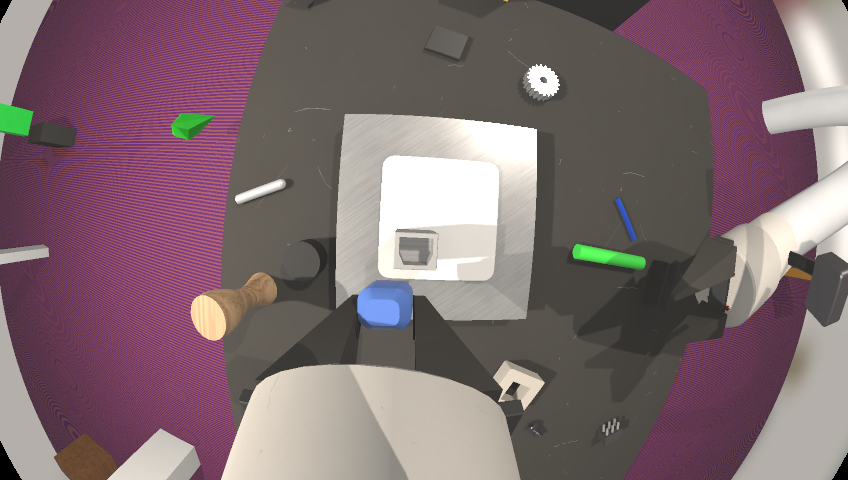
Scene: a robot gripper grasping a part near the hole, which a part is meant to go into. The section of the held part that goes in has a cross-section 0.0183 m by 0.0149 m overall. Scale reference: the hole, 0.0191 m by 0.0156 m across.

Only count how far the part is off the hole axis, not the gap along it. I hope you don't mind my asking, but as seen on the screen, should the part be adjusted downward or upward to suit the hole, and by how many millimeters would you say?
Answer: Upward, 23.2 mm

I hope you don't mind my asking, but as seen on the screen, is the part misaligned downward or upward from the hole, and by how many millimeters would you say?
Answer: Downward, 23.2 mm

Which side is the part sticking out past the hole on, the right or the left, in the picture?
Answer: left

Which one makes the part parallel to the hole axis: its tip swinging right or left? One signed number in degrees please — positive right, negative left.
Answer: -3

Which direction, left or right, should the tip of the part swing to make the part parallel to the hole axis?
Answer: left

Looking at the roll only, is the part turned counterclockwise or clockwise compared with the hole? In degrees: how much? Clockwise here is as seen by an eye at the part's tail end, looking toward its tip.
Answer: counterclockwise, 2 degrees

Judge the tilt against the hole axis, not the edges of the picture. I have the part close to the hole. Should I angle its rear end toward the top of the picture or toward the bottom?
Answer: Bottom

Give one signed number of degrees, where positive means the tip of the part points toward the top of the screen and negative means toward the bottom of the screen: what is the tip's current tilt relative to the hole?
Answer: -4
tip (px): (392, 293)
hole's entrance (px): (415, 251)
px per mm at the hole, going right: 1.8

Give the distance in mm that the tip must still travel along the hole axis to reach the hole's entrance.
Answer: Unclear from nearly end-on: about 0 to 18 mm. A side view would help.
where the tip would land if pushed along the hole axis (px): (393, 291)
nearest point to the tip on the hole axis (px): (416, 252)
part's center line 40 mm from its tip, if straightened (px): (388, 317)
